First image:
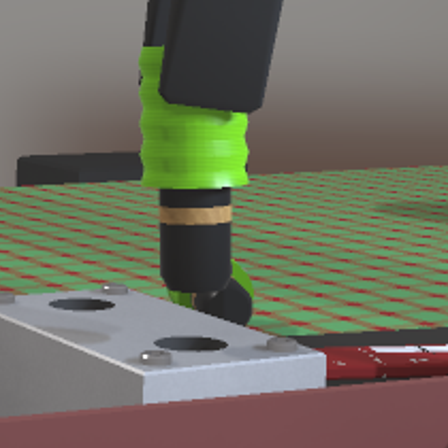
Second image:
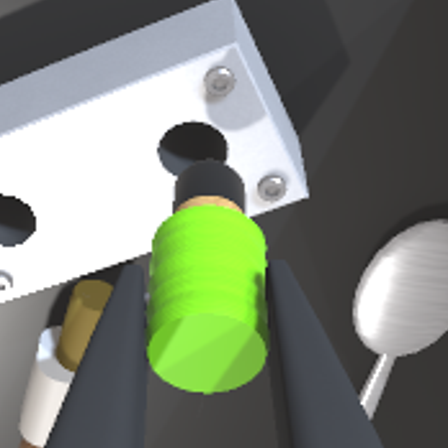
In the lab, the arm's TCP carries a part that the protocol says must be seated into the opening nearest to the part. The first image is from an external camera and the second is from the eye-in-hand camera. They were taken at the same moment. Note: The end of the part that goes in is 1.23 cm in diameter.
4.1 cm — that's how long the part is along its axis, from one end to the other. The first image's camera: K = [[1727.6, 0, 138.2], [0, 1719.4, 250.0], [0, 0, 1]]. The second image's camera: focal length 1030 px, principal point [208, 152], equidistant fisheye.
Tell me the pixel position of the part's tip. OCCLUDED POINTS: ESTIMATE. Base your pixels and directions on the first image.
[196, 288]

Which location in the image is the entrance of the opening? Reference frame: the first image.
[191, 343]

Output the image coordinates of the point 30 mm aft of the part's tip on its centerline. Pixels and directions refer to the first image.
[193, 113]

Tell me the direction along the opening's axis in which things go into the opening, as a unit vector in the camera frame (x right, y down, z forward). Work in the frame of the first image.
[-0.02, 0.99, 0.16]

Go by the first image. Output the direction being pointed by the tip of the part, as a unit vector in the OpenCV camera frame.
[0.02, 0.99, 0.13]

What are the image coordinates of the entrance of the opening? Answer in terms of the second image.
[193, 151]

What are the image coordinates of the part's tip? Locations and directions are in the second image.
[209, 182]

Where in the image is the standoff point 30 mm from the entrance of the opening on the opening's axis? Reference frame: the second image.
[195, 253]

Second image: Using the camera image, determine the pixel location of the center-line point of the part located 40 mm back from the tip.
[207, 347]

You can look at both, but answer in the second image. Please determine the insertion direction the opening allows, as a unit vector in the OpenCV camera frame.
[-0.02, -0.55, 0.84]

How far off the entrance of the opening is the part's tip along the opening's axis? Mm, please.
10.3 mm

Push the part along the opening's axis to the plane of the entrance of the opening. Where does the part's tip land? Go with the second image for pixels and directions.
[208, 150]

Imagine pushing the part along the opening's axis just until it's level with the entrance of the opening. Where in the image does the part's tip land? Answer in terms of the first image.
[194, 347]

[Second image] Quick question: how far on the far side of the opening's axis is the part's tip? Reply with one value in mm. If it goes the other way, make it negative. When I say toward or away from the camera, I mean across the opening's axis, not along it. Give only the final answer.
-0.2

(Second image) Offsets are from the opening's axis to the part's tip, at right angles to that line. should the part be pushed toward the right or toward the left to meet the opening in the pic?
toward the left

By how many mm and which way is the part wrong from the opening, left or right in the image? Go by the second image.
2.8 mm right

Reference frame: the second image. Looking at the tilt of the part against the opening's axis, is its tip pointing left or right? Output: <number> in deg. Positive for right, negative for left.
2.0

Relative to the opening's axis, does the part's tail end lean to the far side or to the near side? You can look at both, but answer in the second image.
Far side

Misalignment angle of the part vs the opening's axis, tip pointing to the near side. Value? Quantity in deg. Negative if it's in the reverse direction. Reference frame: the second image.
2.2
